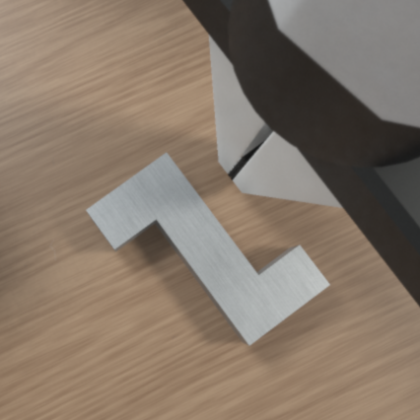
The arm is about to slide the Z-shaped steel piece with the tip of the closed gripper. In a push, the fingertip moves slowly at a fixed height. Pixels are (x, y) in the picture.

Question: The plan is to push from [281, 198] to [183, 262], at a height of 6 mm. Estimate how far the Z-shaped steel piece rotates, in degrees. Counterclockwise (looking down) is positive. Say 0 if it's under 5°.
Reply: 0

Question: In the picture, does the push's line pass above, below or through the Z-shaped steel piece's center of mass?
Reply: Through it

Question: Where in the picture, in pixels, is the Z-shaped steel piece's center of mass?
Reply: [204, 248]
